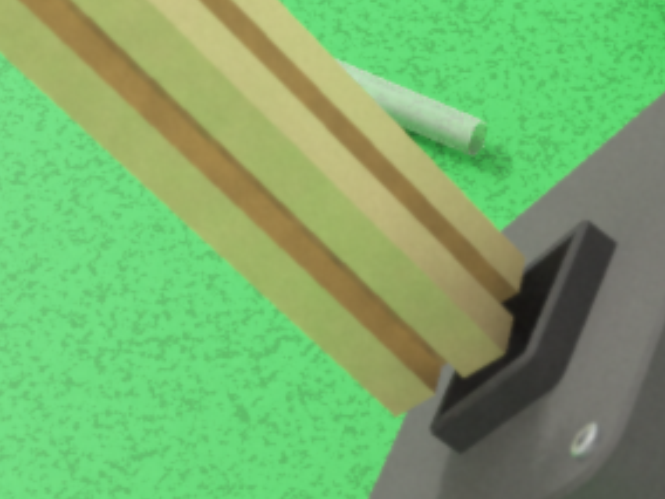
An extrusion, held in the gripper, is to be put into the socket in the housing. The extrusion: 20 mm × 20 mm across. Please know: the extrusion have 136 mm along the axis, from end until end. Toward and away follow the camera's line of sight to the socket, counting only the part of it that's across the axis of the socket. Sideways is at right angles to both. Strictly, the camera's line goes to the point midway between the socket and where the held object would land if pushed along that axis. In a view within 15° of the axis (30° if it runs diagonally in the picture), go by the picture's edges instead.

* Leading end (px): (460,337)
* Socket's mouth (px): (505,326)
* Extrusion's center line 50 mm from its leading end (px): (187,69)
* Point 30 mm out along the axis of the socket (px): (321,188)
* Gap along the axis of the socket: 2.8 mm
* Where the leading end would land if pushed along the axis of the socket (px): (477,349)
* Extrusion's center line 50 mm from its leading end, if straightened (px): (145,104)
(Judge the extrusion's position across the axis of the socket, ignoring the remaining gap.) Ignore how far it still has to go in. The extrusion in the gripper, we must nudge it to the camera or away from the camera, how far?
To the camera, 5.5 mm.
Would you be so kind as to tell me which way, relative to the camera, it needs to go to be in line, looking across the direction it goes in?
Toward the camera
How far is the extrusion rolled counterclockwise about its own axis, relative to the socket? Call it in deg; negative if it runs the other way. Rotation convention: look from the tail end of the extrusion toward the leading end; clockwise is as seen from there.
13
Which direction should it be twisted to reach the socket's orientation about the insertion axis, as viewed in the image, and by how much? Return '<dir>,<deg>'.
clockwise,13
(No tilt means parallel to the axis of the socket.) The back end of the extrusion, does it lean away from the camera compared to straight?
No
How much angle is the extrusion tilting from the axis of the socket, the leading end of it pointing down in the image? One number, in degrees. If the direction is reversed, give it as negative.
8
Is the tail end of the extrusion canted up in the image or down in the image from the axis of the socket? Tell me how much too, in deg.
Up, 8°
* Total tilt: 12°
